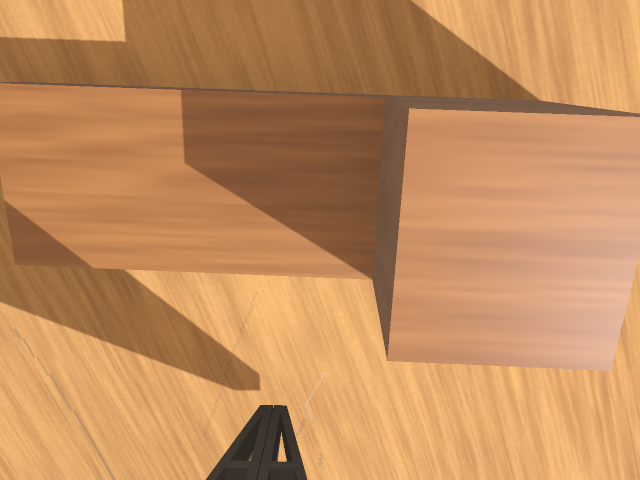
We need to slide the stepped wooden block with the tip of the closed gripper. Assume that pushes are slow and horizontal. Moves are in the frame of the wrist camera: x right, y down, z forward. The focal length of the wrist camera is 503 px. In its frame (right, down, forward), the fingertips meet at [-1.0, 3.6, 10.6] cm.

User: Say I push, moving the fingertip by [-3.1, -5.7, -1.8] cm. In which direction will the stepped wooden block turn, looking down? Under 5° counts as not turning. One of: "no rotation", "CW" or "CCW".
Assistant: CW
